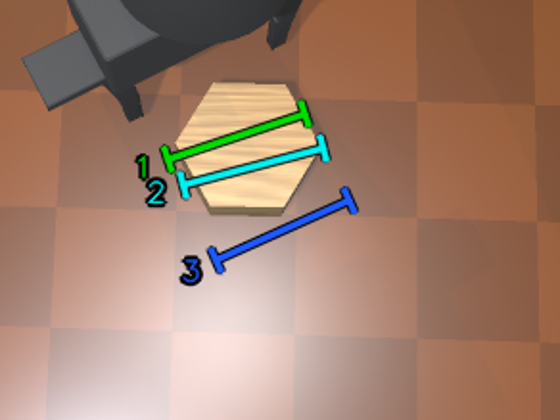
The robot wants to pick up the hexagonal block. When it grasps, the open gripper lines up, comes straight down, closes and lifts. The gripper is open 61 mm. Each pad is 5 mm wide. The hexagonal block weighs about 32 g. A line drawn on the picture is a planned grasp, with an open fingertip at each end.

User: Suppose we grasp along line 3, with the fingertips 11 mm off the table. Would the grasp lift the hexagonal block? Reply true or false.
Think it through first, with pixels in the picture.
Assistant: Open fingertips: (215, 260) and (349, 200)
Way in: clear.
Between the pads: nothing. They close 4 mm to the side of it.
Answer: false
